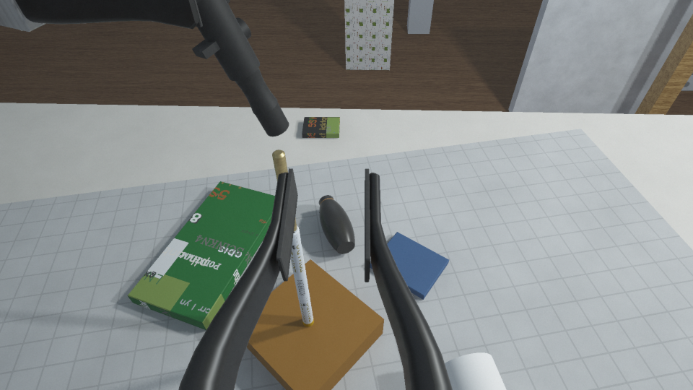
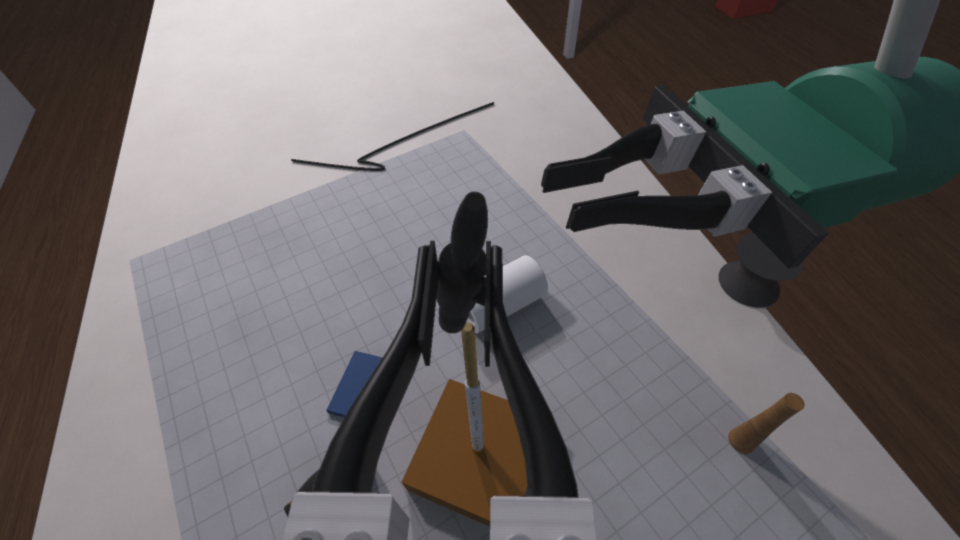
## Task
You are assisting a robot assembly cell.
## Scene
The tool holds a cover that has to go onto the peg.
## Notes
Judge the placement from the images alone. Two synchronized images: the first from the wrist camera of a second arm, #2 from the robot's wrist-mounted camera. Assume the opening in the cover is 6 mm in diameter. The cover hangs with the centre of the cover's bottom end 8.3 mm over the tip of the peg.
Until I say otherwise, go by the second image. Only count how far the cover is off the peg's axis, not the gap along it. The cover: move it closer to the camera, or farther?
Farther
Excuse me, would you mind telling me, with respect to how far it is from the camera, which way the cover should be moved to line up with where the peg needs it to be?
Farther from the camera
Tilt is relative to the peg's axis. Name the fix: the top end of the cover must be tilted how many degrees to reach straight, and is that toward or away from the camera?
16.9 degrees away from the camera
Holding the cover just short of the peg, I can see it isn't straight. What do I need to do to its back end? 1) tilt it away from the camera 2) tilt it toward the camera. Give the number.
1
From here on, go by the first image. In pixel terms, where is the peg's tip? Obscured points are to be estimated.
(278,152)
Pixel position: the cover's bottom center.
(278,128)
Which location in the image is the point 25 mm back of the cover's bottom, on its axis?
(249,79)
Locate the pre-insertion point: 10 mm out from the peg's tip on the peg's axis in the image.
(274,133)
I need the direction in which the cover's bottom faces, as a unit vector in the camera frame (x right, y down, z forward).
[0.32, 0.64, 0.70]
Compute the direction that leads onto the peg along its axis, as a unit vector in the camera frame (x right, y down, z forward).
[0.02, 0.69, 0.72]
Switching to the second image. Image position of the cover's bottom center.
(452,320)
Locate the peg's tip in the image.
(467,327)
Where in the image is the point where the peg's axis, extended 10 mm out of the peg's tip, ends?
(466,313)
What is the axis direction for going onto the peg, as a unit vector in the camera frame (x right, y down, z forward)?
[0.02, 0.61, 0.79]
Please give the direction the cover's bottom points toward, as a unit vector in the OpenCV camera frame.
[-0.10, 0.36, 0.93]
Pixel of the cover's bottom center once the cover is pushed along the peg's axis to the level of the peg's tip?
(453,331)
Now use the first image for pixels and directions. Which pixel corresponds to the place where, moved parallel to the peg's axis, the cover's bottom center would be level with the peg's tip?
(280,143)
